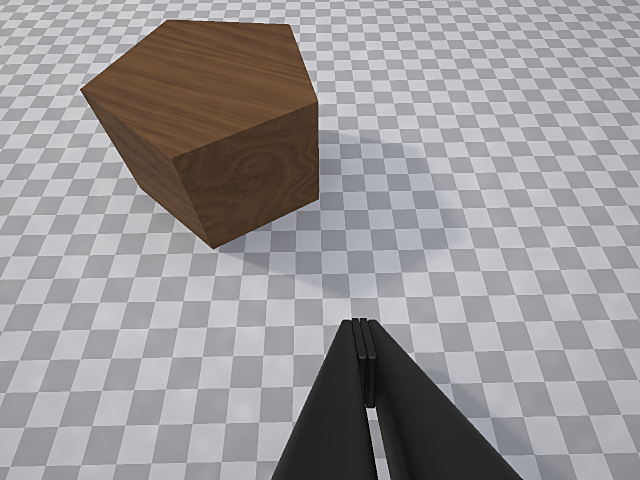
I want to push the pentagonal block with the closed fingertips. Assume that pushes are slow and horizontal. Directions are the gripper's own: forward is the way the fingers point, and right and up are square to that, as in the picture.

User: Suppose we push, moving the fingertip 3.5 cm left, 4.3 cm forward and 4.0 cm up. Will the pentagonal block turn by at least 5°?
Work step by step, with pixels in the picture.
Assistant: The push goes from (358, 339) to (250, 176).
In the picture, it goes mostly up.
The center of mass is at (222, 129). Projected to the push's height, it's at (227, 147).
The push's line passes through the center of mass.
Pushing up, through the center of mass, slides it with almost no turn.
Answer: No
